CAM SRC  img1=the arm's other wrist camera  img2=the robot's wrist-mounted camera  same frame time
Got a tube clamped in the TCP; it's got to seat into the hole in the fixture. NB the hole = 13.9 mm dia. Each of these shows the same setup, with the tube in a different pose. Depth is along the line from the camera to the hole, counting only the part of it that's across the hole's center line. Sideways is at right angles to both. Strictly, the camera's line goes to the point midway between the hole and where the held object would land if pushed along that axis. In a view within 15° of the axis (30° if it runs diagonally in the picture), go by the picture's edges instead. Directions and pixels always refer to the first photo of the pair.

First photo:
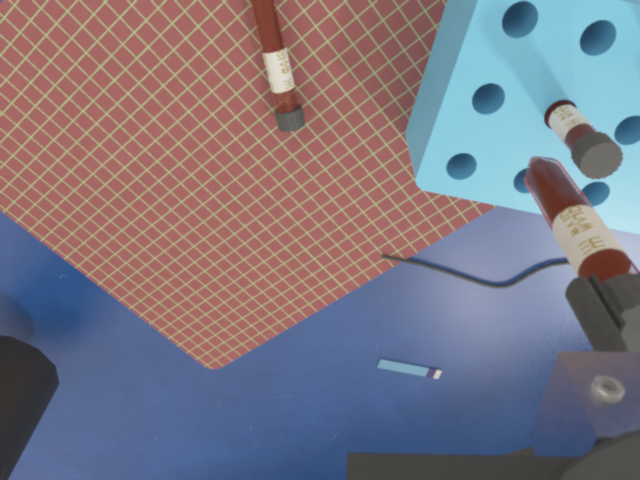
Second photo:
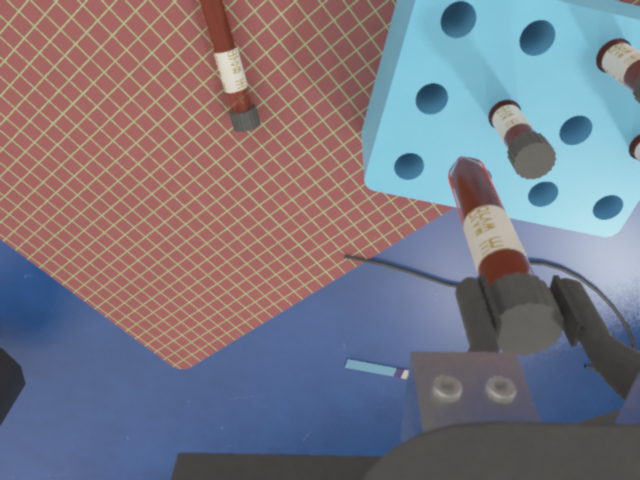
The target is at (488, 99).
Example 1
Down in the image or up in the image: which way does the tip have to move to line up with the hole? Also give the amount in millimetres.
1.4 mm down
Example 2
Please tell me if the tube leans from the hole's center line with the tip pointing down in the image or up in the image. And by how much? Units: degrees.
0 degrees
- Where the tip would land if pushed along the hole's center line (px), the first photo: (492, 96)
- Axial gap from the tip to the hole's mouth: 60.9 mm

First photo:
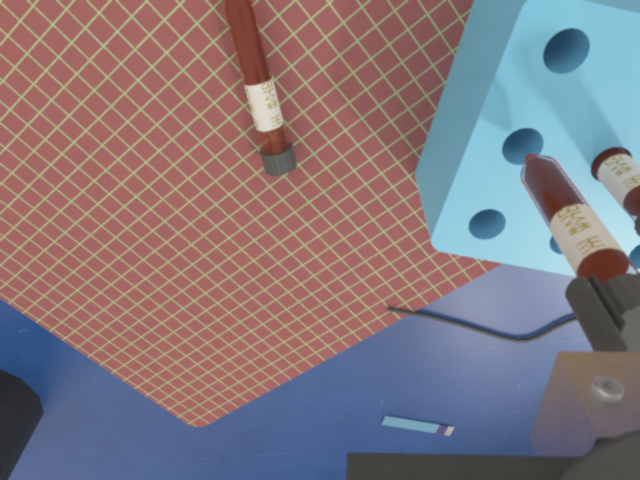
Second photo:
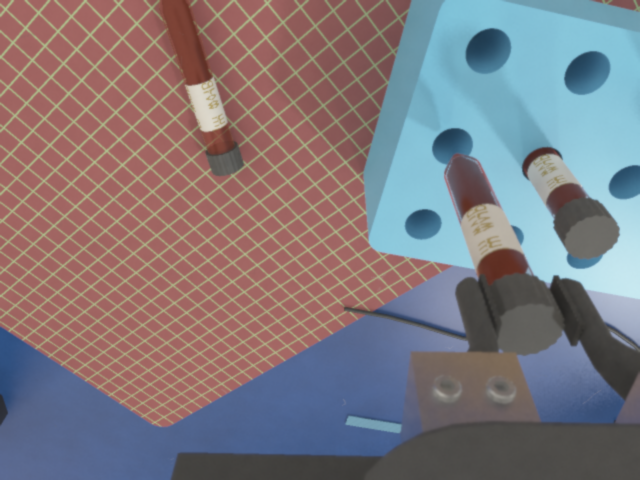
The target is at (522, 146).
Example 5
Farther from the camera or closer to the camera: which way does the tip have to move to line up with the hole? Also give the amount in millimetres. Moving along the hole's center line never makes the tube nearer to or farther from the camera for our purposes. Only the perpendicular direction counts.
0.0 mm
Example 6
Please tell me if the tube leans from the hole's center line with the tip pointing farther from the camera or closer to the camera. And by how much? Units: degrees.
0 degrees
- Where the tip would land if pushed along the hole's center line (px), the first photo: (522, 146)
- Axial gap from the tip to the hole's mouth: 8.3 mm

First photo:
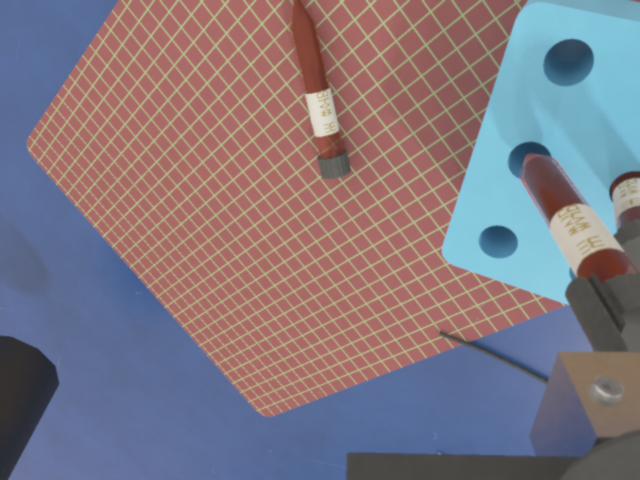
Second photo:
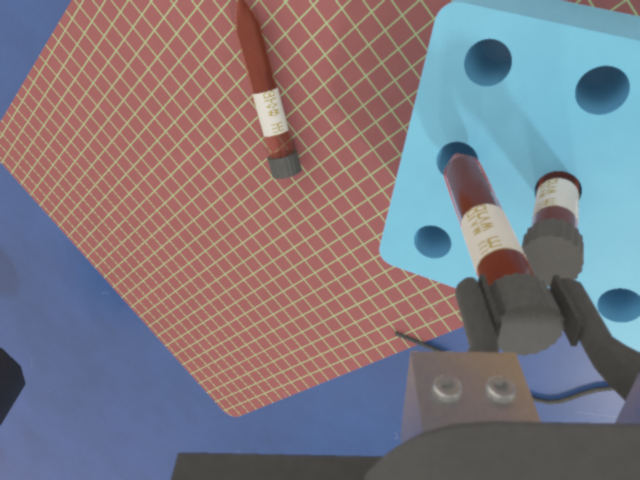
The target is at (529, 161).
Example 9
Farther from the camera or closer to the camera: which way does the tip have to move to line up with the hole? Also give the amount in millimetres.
1.7 mm farther
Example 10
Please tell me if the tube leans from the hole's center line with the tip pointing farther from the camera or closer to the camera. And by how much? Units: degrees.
4 degrees closer
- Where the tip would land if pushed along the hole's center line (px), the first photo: (529, 156)
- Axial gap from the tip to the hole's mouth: 0.7 mm

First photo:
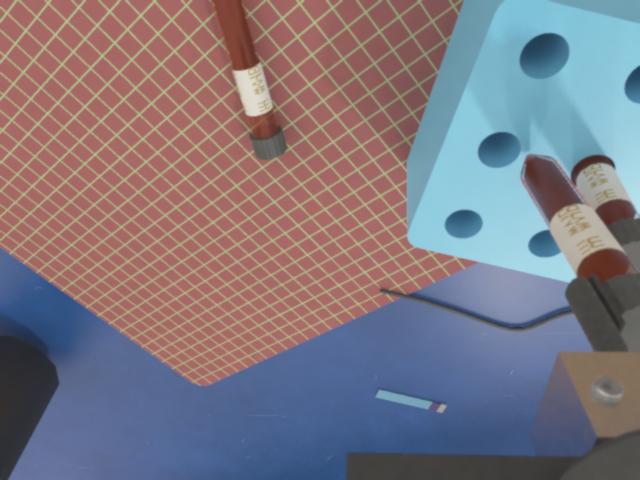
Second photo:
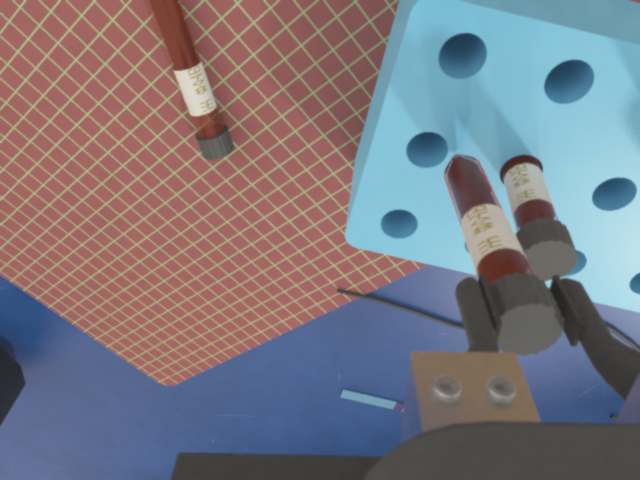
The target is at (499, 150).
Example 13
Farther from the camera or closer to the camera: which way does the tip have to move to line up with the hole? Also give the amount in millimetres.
5.0 mm closer
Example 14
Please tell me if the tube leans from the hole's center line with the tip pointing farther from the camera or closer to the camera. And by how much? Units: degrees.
2 degrees farther
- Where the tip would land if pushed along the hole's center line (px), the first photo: (528, 154)
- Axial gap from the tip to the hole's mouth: 2.3 mm

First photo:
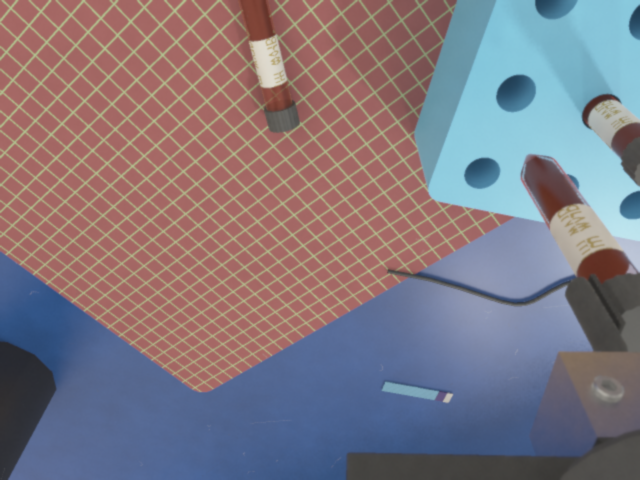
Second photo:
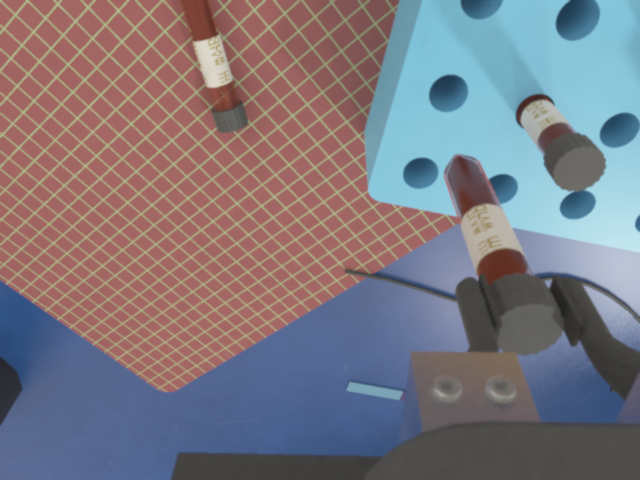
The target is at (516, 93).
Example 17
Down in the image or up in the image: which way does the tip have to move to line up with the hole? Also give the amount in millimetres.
12.4 mm up
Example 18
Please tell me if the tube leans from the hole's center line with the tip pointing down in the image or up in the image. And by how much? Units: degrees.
0 degrees
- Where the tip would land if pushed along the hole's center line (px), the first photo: (510, 126)
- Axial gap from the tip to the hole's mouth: 25.9 mm
